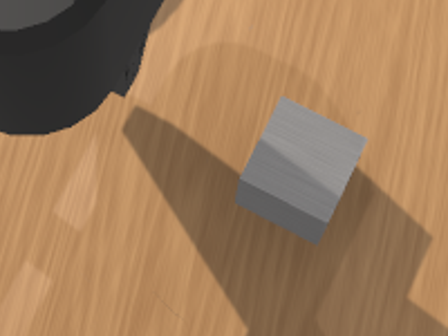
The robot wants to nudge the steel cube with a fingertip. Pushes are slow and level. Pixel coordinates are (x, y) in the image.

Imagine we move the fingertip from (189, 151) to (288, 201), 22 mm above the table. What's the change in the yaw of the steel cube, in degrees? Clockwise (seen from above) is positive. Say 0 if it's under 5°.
-42

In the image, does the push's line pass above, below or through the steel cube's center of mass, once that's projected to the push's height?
Below it

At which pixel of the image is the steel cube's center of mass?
(299, 171)
